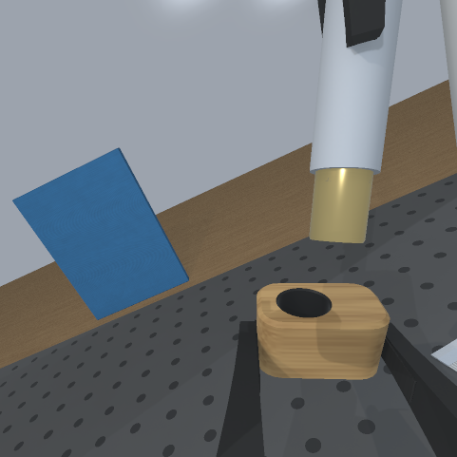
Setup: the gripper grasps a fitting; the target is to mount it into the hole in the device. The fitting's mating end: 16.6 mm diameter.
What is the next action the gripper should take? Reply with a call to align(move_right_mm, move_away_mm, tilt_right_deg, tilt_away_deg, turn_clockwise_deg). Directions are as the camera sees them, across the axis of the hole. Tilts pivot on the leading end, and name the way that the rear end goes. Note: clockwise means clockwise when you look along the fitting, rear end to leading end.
align(-7.9, -3.0, 1, -20, 0)
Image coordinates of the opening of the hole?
[303, 301]
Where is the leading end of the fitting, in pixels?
[336, 240]
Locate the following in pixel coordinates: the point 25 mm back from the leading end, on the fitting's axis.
[345, 157]
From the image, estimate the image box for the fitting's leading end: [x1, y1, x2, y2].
[310, 238, 363, 243]
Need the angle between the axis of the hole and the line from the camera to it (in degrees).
57.6°
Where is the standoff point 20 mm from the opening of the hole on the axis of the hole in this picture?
[308, 248]
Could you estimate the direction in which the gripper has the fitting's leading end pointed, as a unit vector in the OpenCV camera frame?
[-0.05, 0.99, 0.16]
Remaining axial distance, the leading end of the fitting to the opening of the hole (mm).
22.1 mm
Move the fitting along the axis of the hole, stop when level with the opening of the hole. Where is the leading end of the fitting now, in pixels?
[327, 300]
